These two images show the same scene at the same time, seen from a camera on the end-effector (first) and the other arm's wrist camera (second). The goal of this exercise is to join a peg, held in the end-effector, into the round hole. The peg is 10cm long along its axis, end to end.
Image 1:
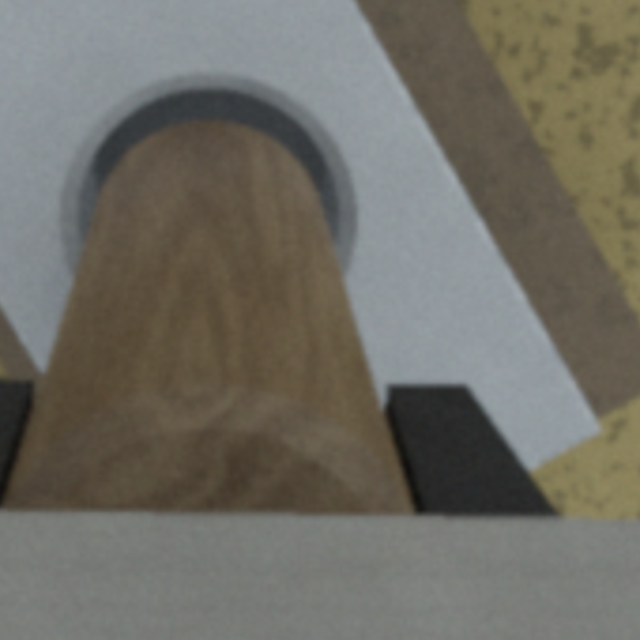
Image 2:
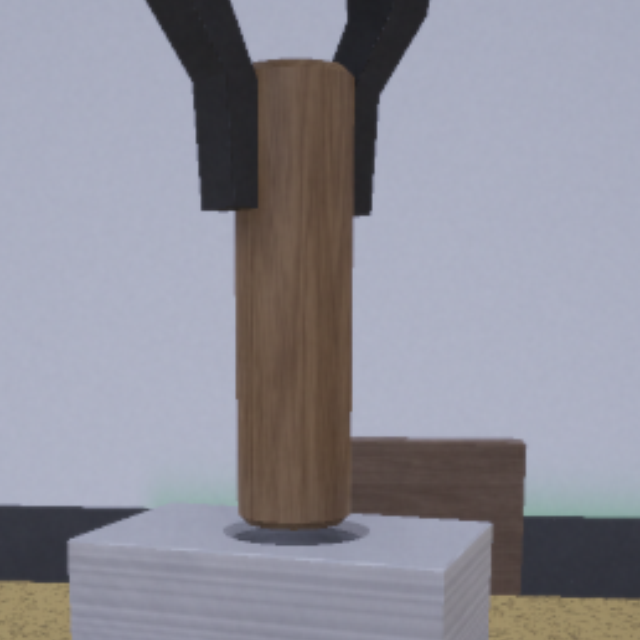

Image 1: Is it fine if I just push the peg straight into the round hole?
Yes. It's lined up and straight, so slide it straight in.
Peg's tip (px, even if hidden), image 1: (208, 231)
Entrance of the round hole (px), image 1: (208, 221)
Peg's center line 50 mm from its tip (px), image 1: (208, 361)
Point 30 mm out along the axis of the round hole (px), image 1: (207, 286)
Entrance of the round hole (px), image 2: (296, 530)
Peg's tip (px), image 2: (294, 520)
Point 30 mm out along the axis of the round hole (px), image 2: (296, 402)
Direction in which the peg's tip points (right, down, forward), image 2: [0.00, 0.98, 0.21]
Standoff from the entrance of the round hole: 2.2 mm
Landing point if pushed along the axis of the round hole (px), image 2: (294, 529)
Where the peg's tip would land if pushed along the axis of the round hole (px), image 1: (208, 227)
